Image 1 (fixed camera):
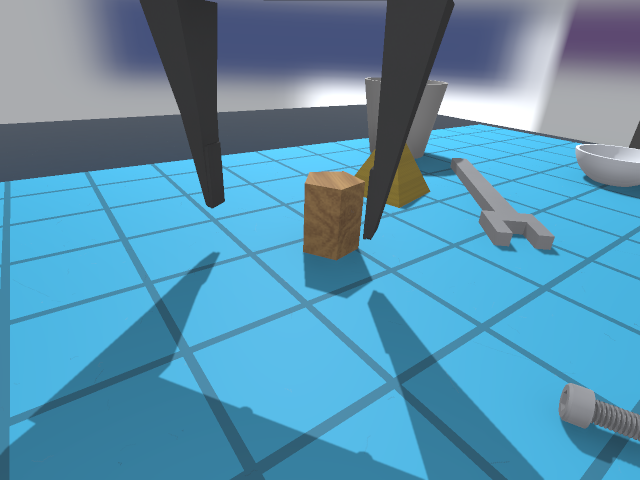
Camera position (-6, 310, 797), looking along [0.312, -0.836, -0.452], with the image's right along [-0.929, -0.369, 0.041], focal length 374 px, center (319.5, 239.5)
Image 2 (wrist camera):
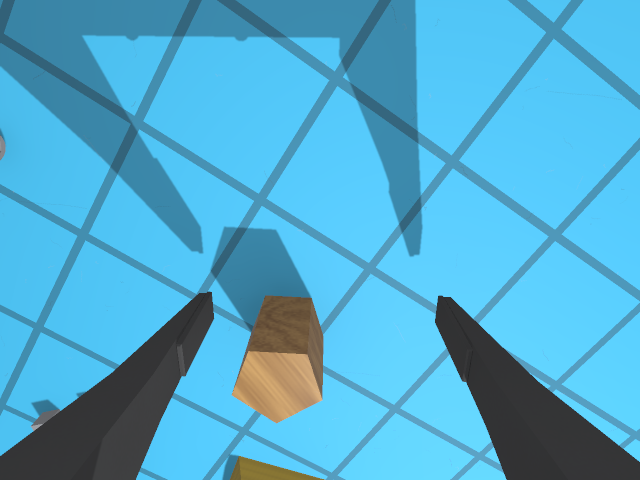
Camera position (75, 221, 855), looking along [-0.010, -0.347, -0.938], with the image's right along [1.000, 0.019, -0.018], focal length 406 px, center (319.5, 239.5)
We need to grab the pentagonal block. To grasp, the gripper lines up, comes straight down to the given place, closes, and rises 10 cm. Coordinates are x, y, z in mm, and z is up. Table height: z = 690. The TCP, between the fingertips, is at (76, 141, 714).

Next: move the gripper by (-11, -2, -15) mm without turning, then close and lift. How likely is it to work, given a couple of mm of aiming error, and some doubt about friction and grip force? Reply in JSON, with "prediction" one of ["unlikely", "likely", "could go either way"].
{"prediction": "unlikely"}
